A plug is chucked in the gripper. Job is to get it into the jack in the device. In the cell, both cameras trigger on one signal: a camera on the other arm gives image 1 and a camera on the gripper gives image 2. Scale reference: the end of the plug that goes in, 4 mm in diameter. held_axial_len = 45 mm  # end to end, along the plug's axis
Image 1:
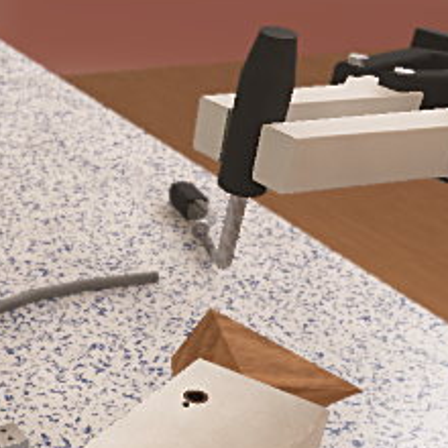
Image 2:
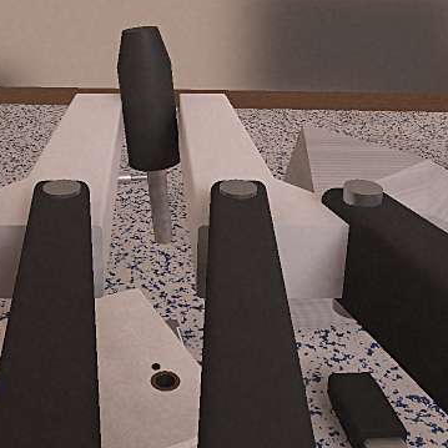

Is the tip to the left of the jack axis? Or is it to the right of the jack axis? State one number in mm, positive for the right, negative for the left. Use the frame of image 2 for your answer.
-0.5
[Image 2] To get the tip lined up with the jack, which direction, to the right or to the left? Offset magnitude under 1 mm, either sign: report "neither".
neither
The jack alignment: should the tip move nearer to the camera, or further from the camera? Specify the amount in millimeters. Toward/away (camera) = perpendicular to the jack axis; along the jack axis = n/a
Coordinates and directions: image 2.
1.3 mm further
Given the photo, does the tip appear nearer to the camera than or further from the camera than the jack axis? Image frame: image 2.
Nearer
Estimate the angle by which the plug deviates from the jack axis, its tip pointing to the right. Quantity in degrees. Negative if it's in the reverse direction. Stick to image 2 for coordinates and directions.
6
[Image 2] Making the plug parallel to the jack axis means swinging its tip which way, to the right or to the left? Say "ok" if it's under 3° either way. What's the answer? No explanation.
Left
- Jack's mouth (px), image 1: (195, 396)
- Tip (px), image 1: (222, 265)
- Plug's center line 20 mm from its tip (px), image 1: (244, 175)
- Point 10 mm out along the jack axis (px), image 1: (201, 363)
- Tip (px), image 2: (164, 241)
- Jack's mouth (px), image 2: (165, 381)
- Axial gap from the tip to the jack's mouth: 35.2 mm
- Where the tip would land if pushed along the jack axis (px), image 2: (163, 384)
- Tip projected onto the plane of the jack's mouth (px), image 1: (200, 396)
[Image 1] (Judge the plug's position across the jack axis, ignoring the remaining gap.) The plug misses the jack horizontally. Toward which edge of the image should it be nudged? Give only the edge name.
left
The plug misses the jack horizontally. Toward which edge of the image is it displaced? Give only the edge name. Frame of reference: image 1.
right
